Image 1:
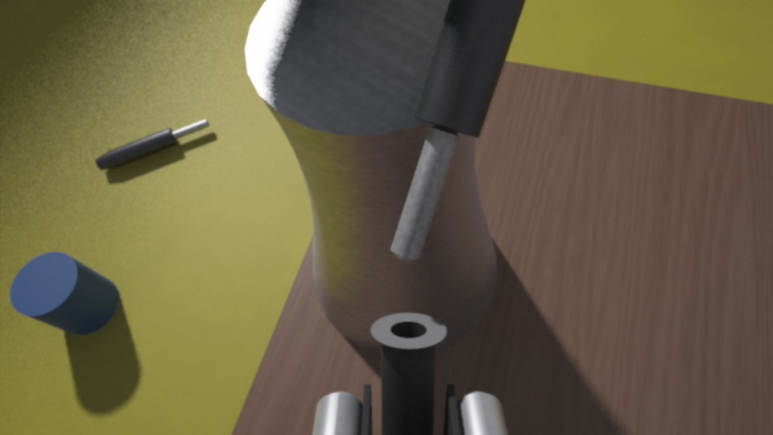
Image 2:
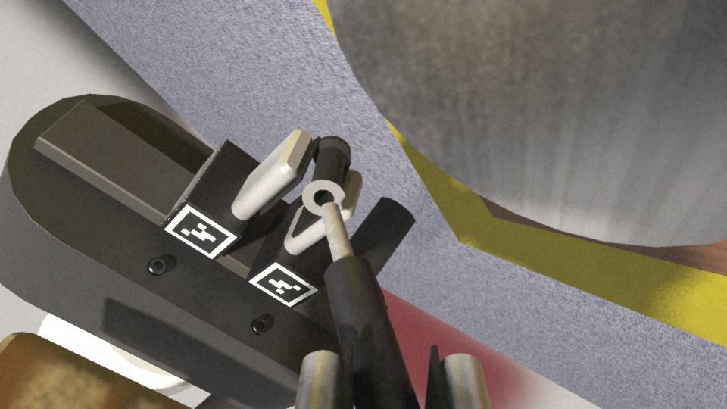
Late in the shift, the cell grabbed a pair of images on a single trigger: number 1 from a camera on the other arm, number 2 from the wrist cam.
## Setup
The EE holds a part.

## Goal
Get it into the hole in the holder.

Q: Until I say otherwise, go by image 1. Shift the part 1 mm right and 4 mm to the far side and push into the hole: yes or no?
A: No. That move goes the wrong way. Tilt the part's back end 17 deg left and 5 deg to the near side, pivoting on its tip. Shift the part 1 mm right and 4 mm to the near side. Then push it straight in.
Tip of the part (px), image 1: [403, 257]
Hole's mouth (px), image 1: [408, 329]
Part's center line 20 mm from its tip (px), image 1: [450, 112]
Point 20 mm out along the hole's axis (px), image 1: [410, 179]
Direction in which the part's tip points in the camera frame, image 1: [-0.30, 0.94, 0.17]
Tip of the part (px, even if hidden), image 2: [329, 207]
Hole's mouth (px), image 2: [323, 198]
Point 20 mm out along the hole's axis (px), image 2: [313, 254]
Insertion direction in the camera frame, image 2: [0.02, -0.55, 0.84]
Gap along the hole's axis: 9 mm
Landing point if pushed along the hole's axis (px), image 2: [332, 186]
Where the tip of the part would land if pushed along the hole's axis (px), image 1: [403, 316]

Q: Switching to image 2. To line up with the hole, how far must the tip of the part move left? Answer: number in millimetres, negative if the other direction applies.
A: 1

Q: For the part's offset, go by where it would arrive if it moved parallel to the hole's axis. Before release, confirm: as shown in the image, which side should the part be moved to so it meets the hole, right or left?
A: Left
